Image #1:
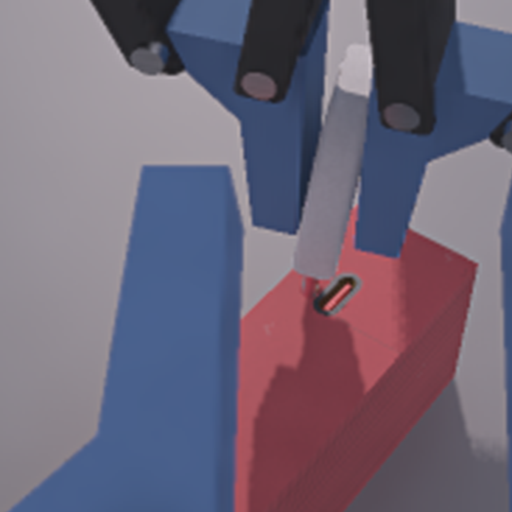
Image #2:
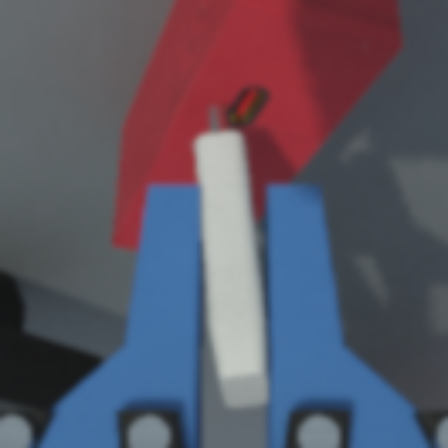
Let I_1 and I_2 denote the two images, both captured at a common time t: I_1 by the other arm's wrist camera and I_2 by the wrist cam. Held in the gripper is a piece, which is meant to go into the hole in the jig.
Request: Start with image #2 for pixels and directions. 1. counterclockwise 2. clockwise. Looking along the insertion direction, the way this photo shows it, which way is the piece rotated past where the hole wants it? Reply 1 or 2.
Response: 1
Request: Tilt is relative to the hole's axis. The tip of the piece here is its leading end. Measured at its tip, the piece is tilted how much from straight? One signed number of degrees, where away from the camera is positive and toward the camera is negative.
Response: +3°
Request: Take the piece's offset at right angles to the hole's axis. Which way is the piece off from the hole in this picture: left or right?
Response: left
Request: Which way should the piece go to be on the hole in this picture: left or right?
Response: right
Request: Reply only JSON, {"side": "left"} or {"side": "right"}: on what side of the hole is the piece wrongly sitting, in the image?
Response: {"side": "left"}
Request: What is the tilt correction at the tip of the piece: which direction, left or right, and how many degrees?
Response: Right, 6°
